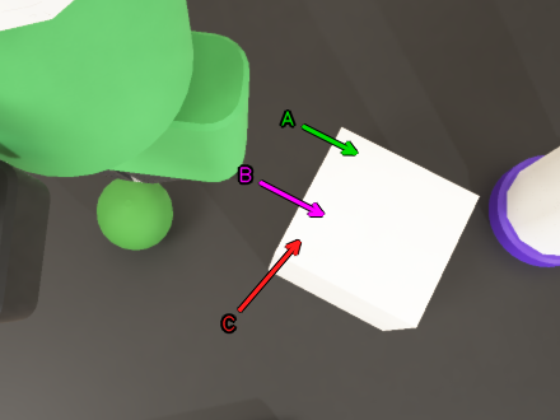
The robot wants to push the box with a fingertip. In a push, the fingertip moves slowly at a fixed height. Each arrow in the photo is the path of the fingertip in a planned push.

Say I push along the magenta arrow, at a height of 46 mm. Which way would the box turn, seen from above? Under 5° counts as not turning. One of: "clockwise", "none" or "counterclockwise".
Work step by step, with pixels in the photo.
The push goes from [261, 182] to [321, 214].
In the photo, it goes mostly right.
The center of mass is at [364, 236].
The push's line passes through the center of mass.
Pushing right, through the center of mass, slides it with almost no turn.
Answer: none
